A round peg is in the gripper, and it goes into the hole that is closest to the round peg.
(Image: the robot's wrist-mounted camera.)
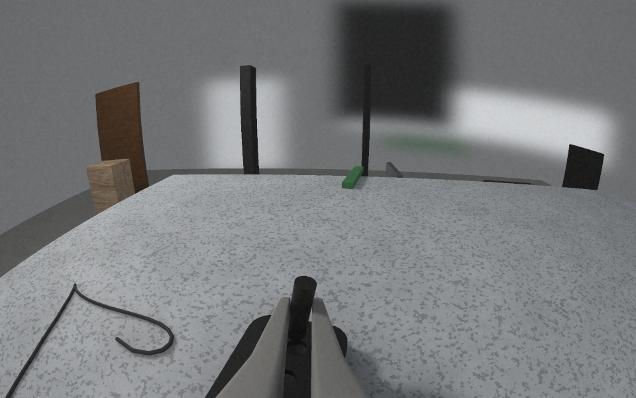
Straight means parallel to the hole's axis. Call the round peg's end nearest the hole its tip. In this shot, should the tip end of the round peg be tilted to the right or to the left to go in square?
It should be tilted to the right.

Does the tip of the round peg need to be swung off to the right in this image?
Yes.

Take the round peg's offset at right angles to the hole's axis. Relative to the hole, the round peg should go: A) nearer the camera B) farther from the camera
A
